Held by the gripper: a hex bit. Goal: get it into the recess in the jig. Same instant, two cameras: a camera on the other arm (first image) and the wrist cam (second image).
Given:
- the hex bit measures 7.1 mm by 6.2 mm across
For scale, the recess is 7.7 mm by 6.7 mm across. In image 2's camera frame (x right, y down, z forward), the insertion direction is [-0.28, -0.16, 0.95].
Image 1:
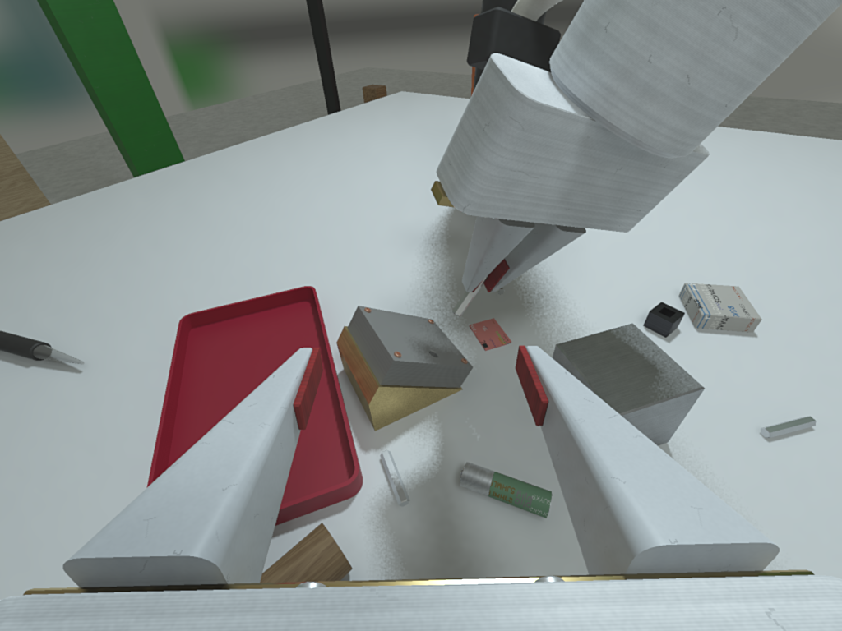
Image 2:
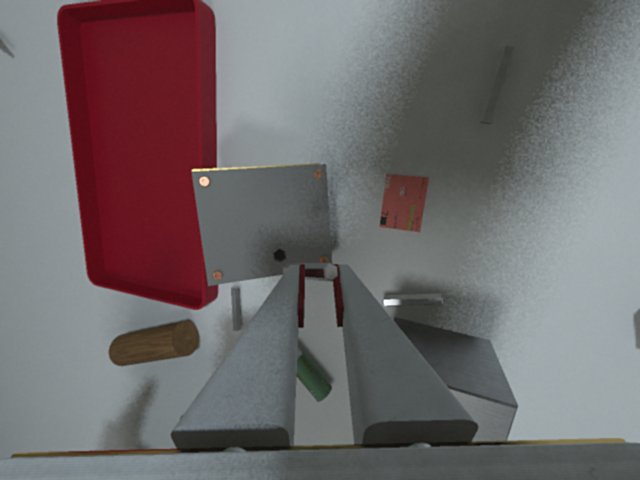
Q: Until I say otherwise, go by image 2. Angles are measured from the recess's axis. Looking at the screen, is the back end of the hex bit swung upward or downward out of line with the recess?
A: upward
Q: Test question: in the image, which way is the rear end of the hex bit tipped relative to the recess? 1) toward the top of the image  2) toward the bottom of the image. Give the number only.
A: 1
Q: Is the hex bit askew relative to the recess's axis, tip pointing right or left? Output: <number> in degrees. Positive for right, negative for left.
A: -17
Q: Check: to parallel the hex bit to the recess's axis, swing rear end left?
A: yes
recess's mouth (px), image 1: (433, 353)
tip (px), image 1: (455, 314)
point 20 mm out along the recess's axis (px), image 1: (447, 330)
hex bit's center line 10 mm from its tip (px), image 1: (464, 302)
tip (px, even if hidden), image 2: (288, 270)
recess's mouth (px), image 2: (280, 255)
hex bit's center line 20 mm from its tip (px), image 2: (310, 271)
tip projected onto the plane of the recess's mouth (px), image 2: (278, 255)
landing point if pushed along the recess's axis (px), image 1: (432, 353)
